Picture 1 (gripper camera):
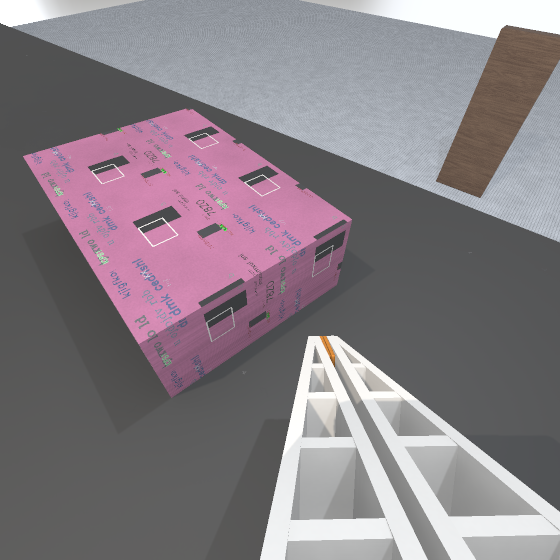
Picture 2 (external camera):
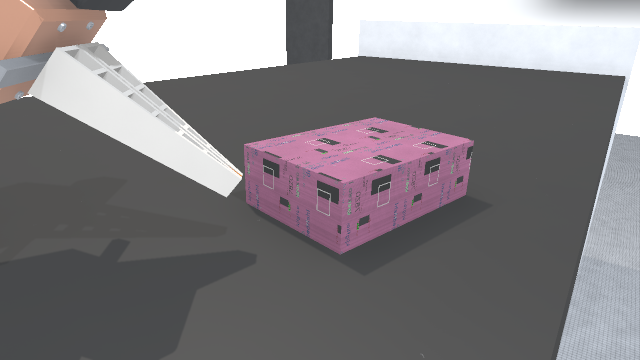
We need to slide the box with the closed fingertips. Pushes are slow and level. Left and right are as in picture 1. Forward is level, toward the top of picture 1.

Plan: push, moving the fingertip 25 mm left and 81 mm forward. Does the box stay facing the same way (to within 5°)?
No.
